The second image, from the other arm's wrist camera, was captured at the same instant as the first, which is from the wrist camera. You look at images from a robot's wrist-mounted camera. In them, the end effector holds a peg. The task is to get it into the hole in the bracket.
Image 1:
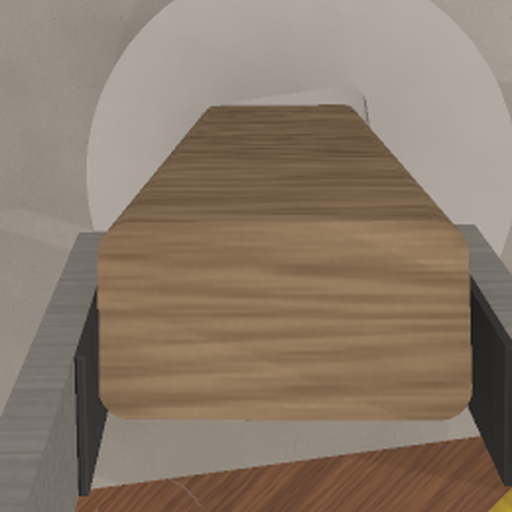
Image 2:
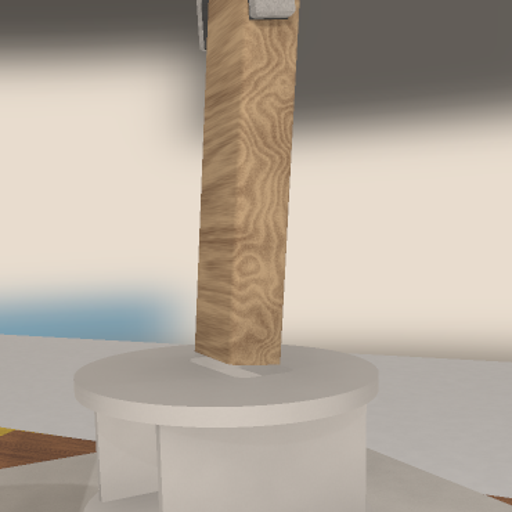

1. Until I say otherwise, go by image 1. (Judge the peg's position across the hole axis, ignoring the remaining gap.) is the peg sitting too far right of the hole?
no
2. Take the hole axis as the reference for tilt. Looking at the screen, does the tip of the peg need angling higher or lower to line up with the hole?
Higher
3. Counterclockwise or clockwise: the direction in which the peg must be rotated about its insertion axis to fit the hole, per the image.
counterclockwise
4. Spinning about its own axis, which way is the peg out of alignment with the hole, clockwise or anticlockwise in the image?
It's out clockwise.
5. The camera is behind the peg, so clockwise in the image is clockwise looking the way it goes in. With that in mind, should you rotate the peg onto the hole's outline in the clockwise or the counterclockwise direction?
Rotate it in the counterclockwise direction.
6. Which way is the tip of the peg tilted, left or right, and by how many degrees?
Right, 2 degrees
